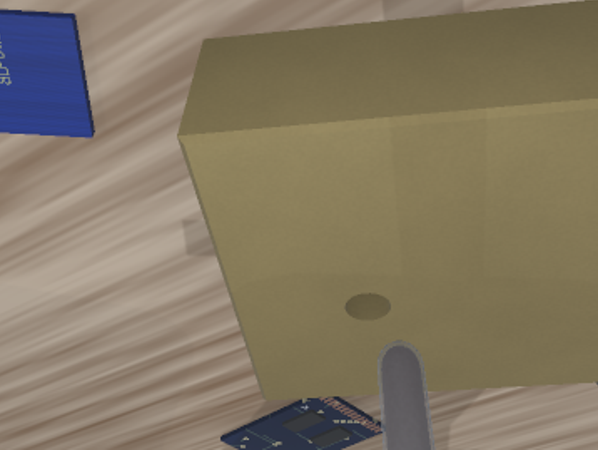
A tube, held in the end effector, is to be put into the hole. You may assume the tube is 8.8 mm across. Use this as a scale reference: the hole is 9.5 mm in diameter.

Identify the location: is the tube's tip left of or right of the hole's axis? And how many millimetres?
5.4 mm right
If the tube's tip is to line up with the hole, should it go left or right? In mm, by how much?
5.4 mm left
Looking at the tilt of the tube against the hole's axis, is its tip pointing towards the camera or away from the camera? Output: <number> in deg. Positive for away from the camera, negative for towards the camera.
0.0
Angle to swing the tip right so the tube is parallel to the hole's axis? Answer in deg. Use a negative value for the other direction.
-0.1
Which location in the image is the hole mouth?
(367, 307)
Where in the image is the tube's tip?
(398, 344)
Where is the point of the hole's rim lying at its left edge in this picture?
(345, 308)
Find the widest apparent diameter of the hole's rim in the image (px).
46
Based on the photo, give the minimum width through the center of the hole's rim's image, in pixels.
27
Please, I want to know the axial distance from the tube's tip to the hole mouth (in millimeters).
8.5
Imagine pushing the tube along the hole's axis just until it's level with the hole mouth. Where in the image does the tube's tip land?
(394, 305)
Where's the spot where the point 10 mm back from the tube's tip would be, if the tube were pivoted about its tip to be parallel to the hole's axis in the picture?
(403, 396)
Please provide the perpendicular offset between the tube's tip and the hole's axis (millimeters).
5.4
